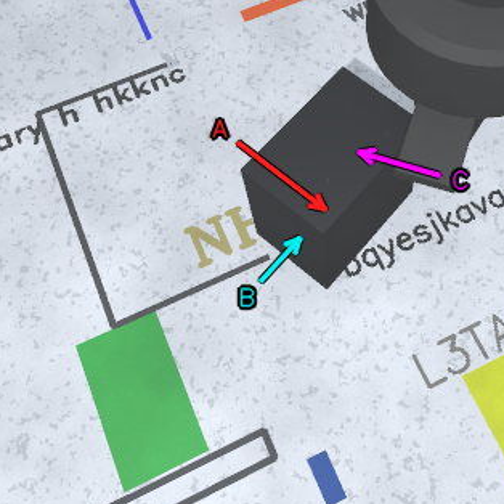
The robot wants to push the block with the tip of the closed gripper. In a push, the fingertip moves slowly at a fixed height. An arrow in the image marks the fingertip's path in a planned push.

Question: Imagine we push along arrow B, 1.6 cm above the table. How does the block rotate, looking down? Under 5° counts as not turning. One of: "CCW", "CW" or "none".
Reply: none
